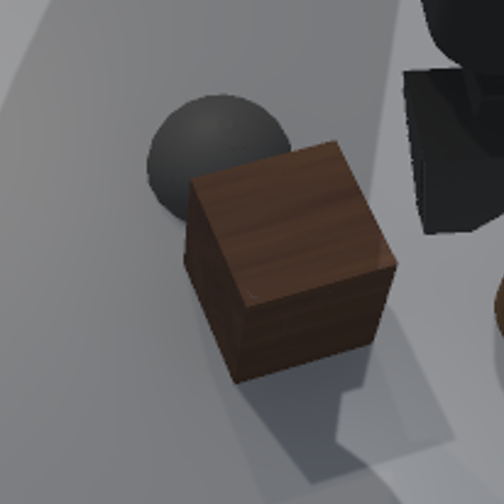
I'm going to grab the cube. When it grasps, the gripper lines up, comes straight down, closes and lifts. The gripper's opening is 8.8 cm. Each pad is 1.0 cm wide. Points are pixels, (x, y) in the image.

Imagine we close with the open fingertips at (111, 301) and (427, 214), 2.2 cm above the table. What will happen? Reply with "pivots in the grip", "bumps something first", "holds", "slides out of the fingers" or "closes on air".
holds
